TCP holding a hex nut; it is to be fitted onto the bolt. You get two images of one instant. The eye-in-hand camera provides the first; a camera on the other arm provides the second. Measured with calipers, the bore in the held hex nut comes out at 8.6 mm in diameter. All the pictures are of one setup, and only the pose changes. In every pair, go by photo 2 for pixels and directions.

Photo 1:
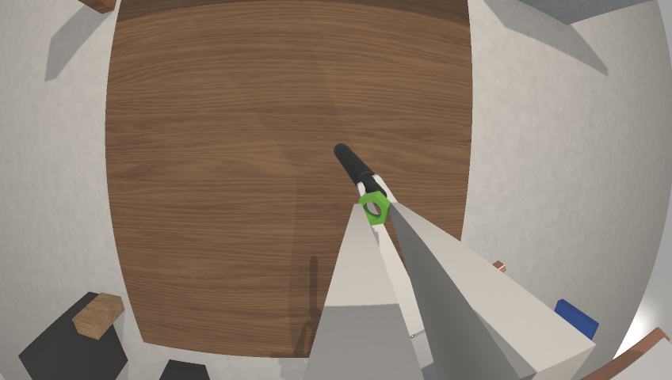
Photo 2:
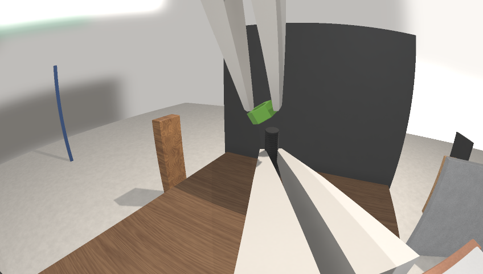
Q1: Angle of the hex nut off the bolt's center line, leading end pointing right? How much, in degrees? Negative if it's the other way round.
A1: 31
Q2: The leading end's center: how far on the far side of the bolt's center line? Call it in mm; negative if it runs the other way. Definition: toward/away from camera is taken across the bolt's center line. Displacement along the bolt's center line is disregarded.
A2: 0.0
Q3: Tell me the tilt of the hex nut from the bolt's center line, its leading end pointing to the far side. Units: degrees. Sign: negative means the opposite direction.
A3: -10
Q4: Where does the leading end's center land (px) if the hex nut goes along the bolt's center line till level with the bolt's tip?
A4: (265, 129)
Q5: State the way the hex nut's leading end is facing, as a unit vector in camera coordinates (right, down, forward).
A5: [0.52, 0.83, 0.20]

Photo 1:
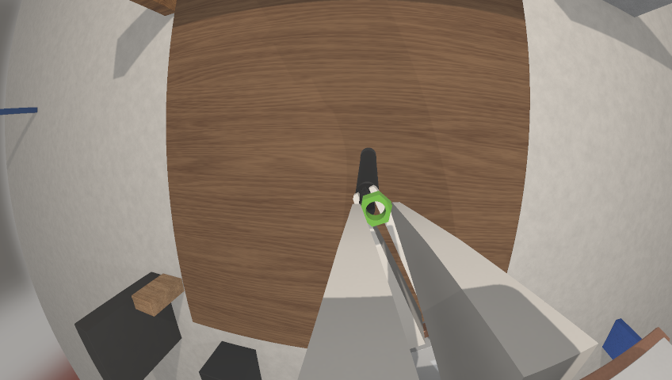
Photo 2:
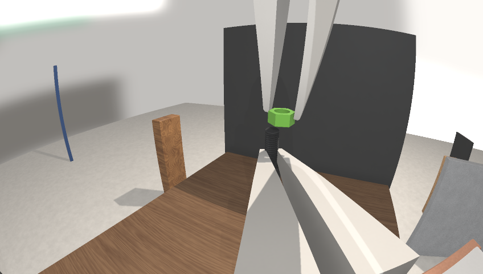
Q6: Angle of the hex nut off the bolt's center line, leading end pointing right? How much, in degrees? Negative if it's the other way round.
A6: -2
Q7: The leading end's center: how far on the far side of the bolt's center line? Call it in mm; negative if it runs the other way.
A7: 2.3
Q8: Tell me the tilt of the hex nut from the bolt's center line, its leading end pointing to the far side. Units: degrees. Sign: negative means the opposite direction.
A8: -5
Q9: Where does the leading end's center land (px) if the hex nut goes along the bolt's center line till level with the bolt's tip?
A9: (280, 128)
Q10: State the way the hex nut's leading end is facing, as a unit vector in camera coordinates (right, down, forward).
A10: [0.00, 0.92, 0.39]

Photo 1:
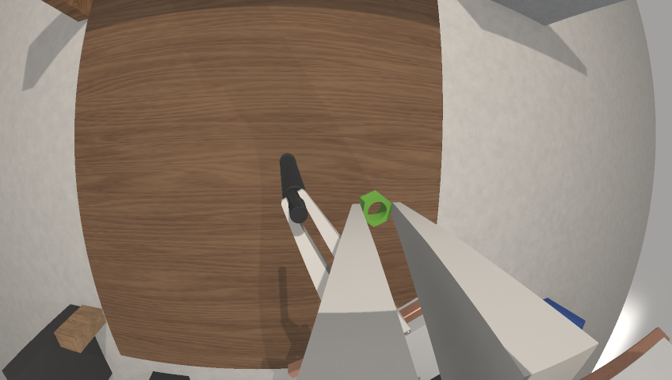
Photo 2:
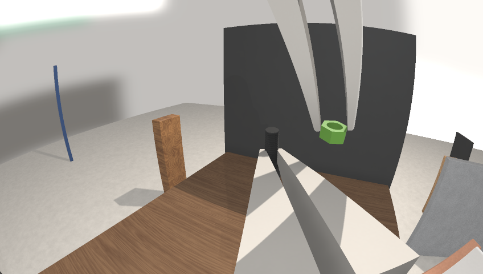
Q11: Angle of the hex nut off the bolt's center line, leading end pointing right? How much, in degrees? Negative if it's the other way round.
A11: -2
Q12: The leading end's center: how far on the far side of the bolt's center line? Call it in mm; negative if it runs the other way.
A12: -2.2
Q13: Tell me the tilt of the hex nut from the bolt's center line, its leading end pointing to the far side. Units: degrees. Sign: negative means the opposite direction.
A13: 0
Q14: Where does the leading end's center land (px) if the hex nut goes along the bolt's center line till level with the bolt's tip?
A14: (332, 138)
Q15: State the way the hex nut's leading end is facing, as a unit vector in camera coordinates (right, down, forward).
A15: [0.02, 0.88, 0.48]

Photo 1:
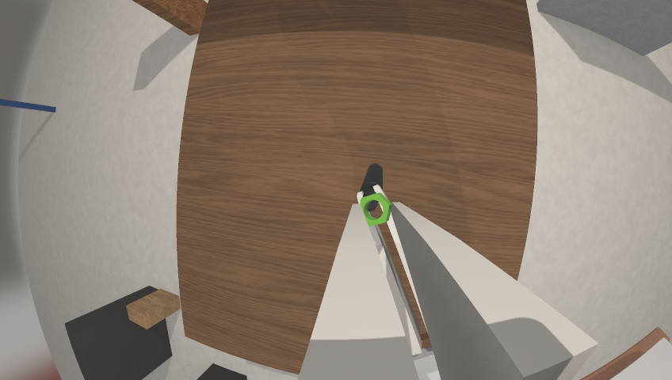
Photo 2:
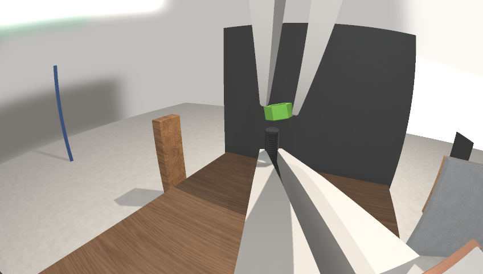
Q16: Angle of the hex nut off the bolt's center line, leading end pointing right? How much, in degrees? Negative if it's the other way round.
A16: 11
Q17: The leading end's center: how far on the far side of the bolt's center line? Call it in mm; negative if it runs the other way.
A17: -1.2
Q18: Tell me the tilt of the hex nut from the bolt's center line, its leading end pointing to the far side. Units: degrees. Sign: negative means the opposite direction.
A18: -14
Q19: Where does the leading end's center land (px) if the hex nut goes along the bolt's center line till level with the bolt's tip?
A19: (279, 131)
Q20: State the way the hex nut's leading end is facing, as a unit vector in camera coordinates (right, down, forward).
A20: [0.19, 0.96, 0.21]

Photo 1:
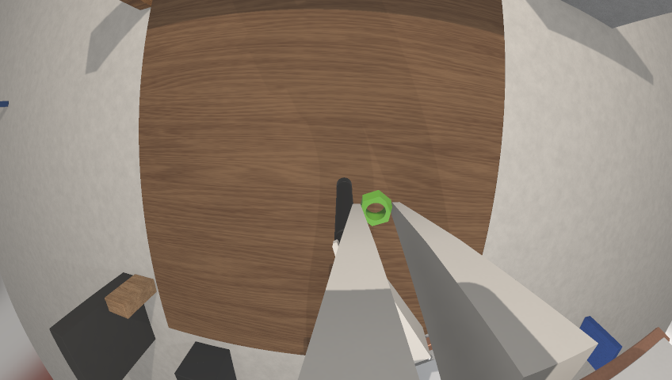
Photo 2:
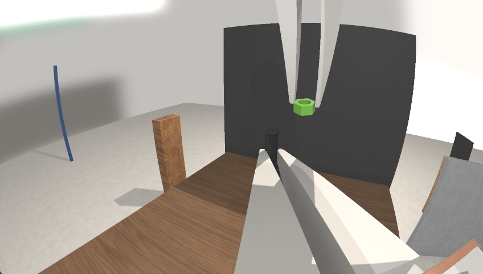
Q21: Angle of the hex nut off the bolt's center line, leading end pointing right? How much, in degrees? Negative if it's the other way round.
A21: 5
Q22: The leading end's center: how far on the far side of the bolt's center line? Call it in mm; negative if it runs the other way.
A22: 29.2
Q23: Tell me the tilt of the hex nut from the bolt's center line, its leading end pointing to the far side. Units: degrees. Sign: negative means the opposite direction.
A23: 3
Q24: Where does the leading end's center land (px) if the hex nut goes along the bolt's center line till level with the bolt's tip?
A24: (304, 112)
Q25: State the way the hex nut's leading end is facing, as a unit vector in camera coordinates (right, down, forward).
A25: [0.13, 0.86, 0.50]

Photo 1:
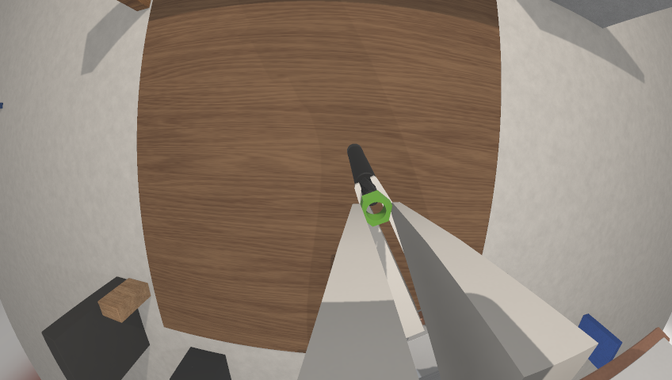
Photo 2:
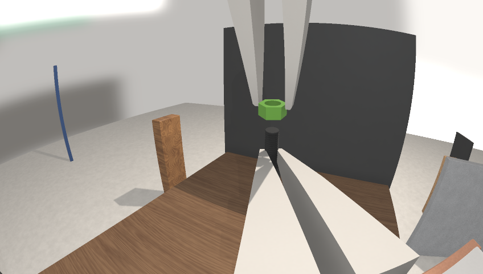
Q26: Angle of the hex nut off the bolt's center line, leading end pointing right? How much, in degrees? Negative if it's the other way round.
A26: 0
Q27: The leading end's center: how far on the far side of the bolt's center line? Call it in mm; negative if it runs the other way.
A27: 0.0
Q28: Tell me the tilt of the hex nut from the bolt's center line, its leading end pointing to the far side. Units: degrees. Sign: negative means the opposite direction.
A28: 0
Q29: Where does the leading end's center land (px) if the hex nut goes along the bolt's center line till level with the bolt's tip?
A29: (272, 129)
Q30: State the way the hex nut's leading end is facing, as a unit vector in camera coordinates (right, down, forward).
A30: [0.04, 0.88, 0.47]
